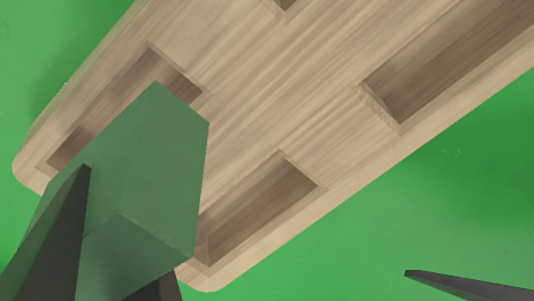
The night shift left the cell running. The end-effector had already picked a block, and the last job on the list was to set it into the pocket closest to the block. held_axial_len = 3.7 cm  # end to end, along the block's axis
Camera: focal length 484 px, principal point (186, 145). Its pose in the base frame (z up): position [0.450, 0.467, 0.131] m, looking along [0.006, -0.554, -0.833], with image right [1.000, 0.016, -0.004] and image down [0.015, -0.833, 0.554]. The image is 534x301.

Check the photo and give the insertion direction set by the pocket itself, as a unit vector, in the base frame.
[0.00, 0.00, -1.00]
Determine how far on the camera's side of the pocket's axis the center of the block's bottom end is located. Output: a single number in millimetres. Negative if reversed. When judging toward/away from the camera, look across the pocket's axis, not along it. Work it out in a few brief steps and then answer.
Leading end at (123, 153), pocket at (119, 132)
Gap along the axis ≈ 14.4 mm
Pushed straight in, it lands at (129, 122)
Its miss has a component of 11.7 px toward the camera
Scale that way ≈ 3.16 px/mm
Offset = 11.7 / 3.16 = 3.7 mm
Answer: 3.7
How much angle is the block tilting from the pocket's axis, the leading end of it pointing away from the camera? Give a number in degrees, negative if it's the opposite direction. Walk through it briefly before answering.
Leading end at (123, 153)
30 mm back along its center line: (90, 254)
If it were straight, that would be at (105, 243)
The difference has a component of 15.2 px away from the camera
At about 3.69 px/mm, that's 15.2 / 3.69 = 4.1 mm
Its back end leans asin(4.1 / 30) = 8° that way, so its leading end points toward the camera
Answer: -8
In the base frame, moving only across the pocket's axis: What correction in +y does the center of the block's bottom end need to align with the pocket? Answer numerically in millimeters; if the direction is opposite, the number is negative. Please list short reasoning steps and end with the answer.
Move right ≈ -2.0 mm, along [0.97, -0.23, 0.00]
Move away from the camera ≈ 3.7 mm, along [-0.23, -0.97, 0.00]
y: -2.0 × -0.23 + 3.7 × -0.97 = -3.1 mm
Answer: -3.1
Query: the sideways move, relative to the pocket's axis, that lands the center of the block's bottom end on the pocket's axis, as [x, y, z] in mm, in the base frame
[-2.8, -3.2, 0.0]
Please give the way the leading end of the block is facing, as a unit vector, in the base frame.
[0.10, 0.12, -0.99]
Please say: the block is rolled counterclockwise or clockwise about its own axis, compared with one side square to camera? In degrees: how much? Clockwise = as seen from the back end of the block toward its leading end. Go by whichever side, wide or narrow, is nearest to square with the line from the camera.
Clockwise, 24°
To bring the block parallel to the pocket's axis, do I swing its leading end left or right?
Left
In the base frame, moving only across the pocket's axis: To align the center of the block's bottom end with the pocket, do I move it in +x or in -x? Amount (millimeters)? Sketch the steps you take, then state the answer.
Move right ≈ -2.0 mm, along [0.97, -0.23, 0.00]
Move away from the camera ≈ 3.7 mm, along [-0.23, -0.97, 0.00]
x: -2.0 × 0.97 + 3.7 × -0.23 = -2.8 mm
Answer: -x, 2.8 mm
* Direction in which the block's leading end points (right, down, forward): [0.11, -0.64, 0.76]
